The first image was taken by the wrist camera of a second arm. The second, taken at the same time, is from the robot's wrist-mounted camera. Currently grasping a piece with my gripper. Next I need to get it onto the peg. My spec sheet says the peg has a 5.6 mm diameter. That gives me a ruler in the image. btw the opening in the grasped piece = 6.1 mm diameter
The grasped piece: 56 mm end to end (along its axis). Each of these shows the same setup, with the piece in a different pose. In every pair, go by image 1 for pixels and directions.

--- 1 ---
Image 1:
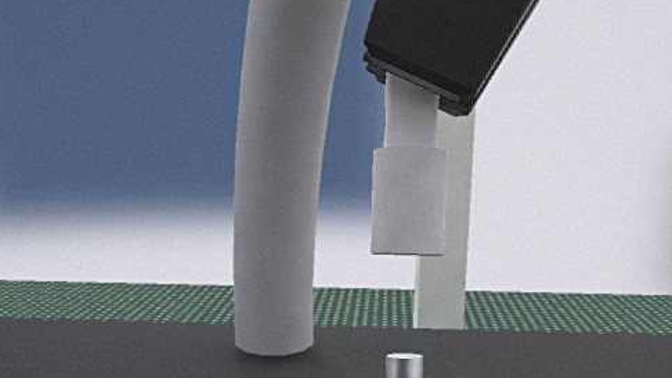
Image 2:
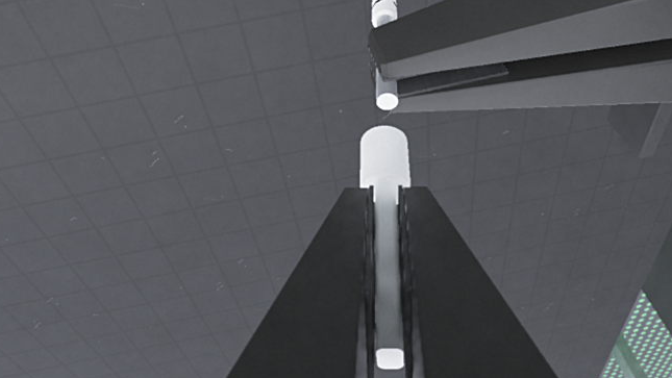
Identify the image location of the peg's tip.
(404, 355)

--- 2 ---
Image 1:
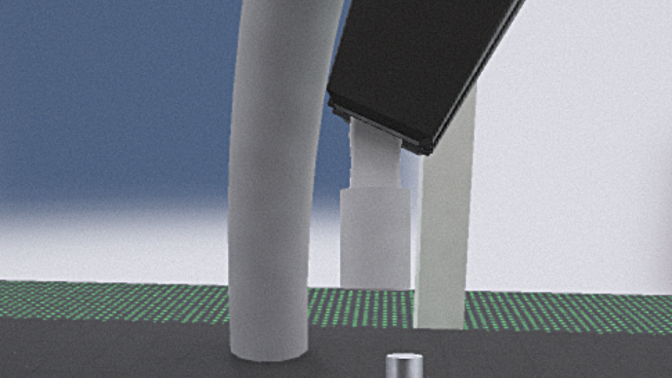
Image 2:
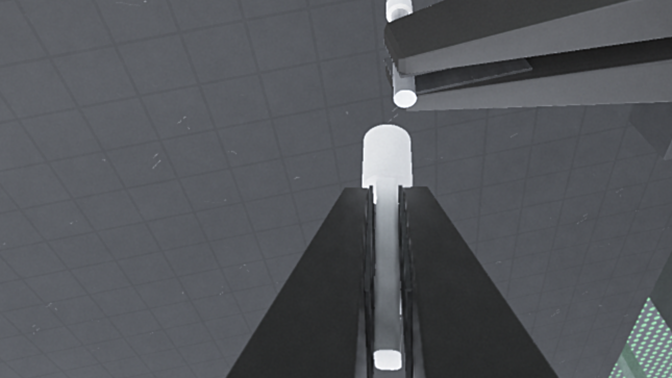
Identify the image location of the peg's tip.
(404, 355)
